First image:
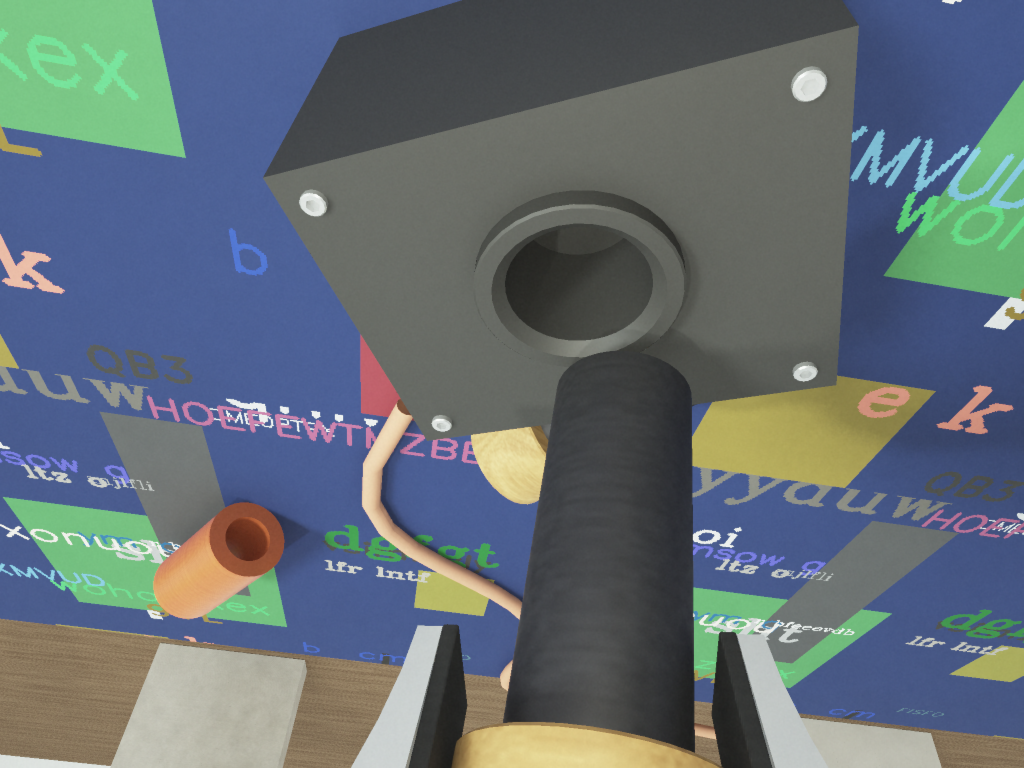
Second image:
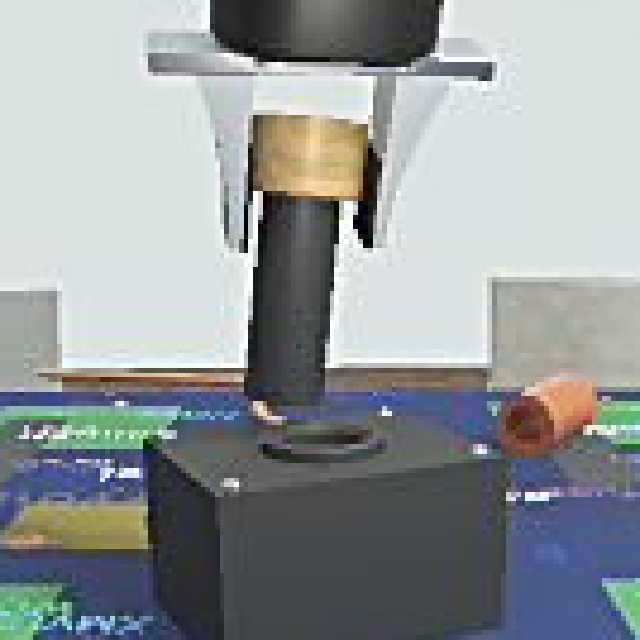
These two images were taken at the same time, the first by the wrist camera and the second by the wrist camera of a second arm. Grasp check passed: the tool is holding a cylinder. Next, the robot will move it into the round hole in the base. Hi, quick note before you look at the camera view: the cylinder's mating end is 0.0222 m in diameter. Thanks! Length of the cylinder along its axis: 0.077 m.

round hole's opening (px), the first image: [578, 296]
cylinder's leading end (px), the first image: [623, 398]
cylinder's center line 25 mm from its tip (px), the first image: [612, 529]
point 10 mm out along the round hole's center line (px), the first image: [578, 341]
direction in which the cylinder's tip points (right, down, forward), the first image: [0.16, -0.74, 0.66]
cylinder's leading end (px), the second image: [283, 398]
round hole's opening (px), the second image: [321, 434]
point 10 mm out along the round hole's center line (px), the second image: [320, 397]
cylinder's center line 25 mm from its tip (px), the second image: [290, 308]
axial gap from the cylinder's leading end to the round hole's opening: 7.1 mm
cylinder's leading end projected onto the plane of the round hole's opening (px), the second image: [283, 423]
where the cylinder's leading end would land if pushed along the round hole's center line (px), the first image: [621, 367]

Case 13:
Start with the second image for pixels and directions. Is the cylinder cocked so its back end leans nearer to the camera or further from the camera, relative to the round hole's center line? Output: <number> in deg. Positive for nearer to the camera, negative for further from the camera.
-1

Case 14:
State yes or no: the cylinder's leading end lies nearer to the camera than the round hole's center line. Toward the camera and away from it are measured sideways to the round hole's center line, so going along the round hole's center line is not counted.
no

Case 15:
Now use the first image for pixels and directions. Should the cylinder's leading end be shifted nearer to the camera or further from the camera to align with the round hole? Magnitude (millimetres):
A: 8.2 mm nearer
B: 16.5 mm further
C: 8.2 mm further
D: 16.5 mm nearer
D
